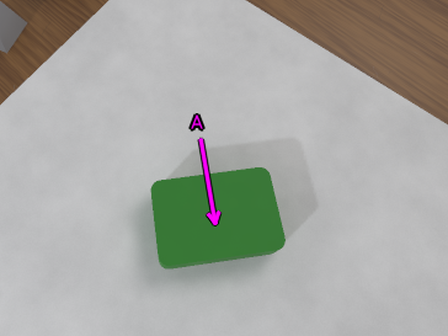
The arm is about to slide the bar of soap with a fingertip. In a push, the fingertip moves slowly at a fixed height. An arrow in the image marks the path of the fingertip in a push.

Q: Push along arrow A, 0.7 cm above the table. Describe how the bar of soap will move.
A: It slides along with almost no turn.
